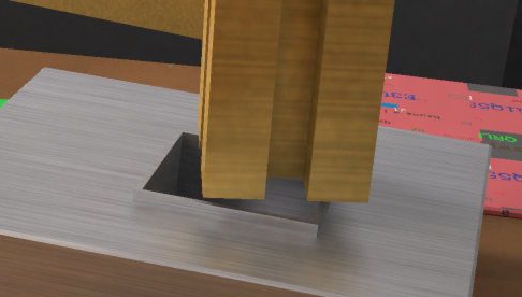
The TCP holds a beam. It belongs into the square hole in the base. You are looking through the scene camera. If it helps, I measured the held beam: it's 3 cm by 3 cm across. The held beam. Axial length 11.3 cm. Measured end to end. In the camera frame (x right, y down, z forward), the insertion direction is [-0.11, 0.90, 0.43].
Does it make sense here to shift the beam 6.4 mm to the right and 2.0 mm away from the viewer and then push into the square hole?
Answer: No. That move goes the wrong way. Swing the beam's upper end 6° away from the viewer, pivoting on its lower end. Twist it 15° clockwise, as seen from its upper end. Shift the beam 6.4 mm to the left and 2.0 mm away from the viewer. Then guide it straight in.

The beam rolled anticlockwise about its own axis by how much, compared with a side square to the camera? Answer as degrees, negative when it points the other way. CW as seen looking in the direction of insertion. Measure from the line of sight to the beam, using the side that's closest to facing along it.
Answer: 7

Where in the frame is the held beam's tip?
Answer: [279, 161]

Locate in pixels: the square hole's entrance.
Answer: [243, 174]

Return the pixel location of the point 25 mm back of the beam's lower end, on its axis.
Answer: [290, 38]

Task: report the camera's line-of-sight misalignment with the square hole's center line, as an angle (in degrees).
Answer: 68°

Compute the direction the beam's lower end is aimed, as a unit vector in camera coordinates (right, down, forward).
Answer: [-0.07, 0.85, 0.52]

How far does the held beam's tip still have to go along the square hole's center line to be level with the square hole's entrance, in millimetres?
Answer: 4.3 mm

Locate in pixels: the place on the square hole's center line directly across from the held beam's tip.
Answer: [246, 152]

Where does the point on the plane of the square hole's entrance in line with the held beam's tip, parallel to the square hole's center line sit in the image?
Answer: [276, 182]

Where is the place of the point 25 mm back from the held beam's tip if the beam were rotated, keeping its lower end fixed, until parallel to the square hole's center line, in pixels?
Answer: [296, 33]

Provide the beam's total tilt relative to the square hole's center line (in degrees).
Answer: 6°

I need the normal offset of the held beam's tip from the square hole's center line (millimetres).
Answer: 6.7 mm
